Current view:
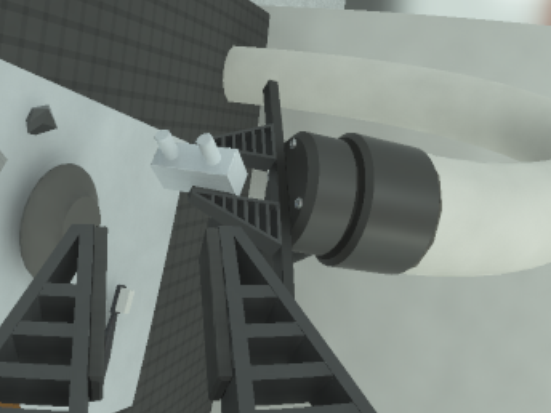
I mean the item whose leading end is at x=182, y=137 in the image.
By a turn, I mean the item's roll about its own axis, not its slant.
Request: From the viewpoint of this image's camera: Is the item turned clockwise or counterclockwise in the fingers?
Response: clockwise
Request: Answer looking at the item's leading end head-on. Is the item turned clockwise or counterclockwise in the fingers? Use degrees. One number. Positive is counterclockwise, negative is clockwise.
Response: -20
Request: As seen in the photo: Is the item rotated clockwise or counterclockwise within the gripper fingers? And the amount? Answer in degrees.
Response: 20° clockwise
